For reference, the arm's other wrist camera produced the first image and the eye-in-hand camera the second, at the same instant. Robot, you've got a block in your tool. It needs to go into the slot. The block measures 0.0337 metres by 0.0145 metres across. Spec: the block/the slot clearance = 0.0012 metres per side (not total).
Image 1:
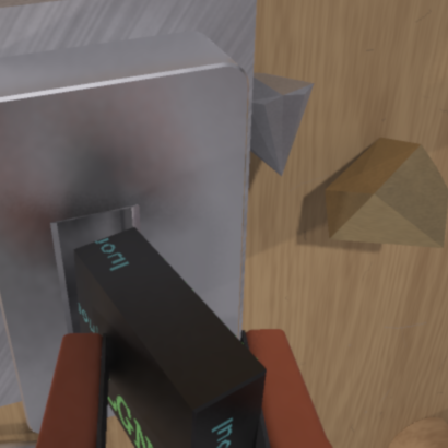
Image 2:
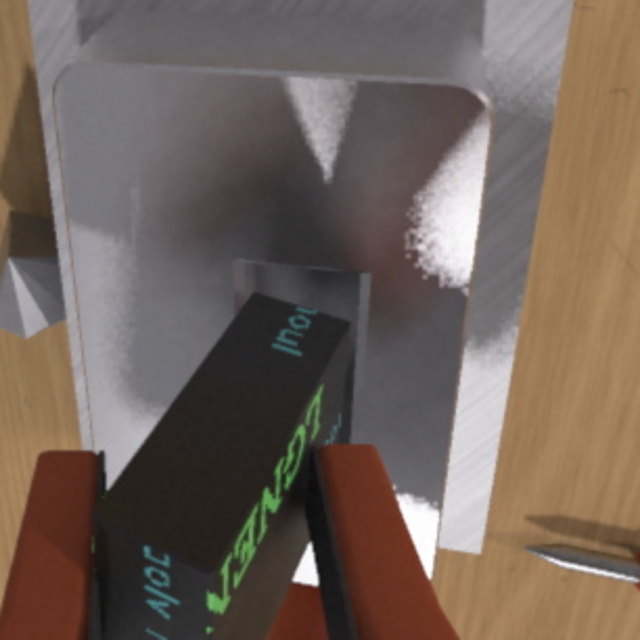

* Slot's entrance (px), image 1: (102, 280)
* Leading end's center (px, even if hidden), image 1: (107, 295)
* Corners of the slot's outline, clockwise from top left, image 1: (57, 226), (133, 210), (141, 327), (75, 343)
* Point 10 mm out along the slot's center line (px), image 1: (112, 311)
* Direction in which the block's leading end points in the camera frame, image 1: [-0.51, -0.41, 0.76]
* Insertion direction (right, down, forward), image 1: [-0.27, -0.45, 0.85]
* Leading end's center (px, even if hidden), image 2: (295, 394)
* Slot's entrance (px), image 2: (298, 369)
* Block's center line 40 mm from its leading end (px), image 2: (167, 617)
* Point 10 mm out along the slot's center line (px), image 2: (291, 416)
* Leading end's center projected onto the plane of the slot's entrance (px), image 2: (299, 370)
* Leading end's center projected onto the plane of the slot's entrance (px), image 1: (102, 280)
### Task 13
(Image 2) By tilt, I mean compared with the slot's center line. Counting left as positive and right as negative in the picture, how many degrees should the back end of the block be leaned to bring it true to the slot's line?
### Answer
-15°
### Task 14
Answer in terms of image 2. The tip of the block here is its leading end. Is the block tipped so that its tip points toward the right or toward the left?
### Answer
Its tip points toward the right.
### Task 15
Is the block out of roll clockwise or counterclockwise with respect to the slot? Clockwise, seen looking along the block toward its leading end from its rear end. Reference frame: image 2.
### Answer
Clockwise
